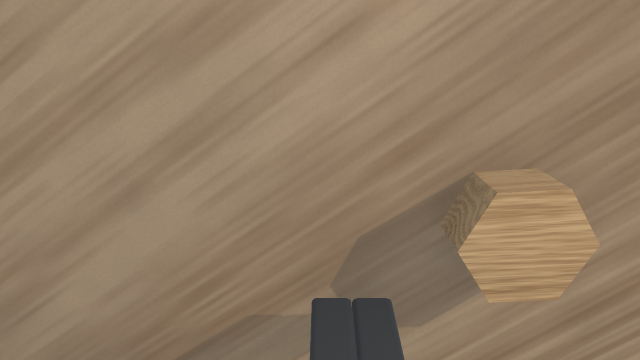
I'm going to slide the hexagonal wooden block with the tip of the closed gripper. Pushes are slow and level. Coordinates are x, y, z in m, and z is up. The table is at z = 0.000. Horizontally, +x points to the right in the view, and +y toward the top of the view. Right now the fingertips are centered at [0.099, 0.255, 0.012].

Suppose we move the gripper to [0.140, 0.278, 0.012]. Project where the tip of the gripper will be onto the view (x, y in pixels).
[479, 252]

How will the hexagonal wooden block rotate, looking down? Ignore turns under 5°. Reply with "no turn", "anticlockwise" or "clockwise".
no turn

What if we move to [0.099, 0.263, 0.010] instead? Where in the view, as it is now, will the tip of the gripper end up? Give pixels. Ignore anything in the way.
[351, 290]
